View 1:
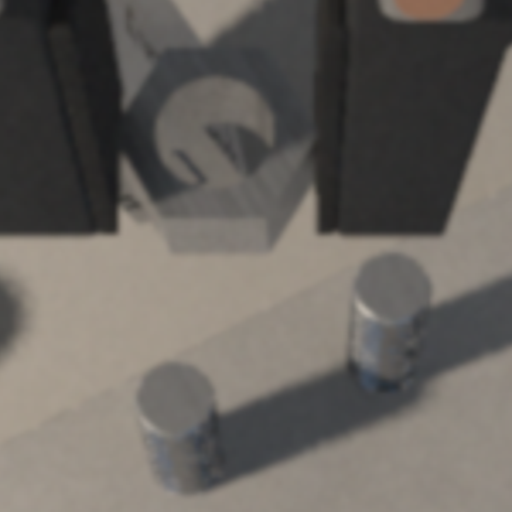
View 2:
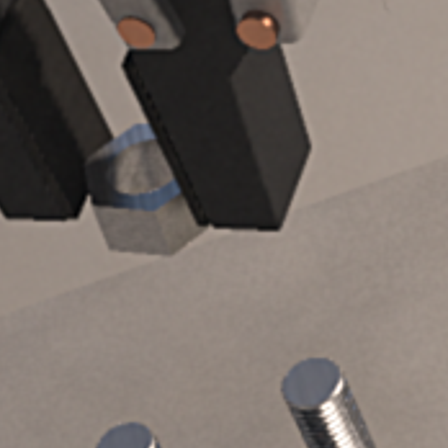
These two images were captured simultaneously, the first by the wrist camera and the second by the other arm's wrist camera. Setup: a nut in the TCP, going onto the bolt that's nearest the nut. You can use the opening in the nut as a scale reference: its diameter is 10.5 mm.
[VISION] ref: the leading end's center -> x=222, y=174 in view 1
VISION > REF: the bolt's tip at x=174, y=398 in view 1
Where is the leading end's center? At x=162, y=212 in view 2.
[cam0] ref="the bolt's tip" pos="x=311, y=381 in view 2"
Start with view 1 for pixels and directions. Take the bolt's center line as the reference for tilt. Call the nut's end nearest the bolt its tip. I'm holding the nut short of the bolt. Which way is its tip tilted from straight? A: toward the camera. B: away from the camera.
B
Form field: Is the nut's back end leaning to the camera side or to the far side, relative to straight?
The back end leans 5° to the camera side.
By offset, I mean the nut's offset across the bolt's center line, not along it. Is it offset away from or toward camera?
Away
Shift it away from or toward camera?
Toward
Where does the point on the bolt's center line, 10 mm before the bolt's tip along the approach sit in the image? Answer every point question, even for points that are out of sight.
x=168, y=364
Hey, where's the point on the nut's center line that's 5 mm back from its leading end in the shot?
x=217, y=150
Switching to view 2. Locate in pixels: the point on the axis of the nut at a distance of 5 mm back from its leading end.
x=152, y=185
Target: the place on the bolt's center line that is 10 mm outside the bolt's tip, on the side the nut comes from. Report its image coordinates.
x=293, y=340
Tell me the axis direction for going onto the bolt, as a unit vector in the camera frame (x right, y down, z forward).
[0.29, 0.56, 0.78]
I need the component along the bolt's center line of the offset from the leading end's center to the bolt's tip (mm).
44 mm
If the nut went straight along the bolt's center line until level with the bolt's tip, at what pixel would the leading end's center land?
x=256, y=402
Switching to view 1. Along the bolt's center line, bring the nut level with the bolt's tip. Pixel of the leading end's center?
x=238, y=362
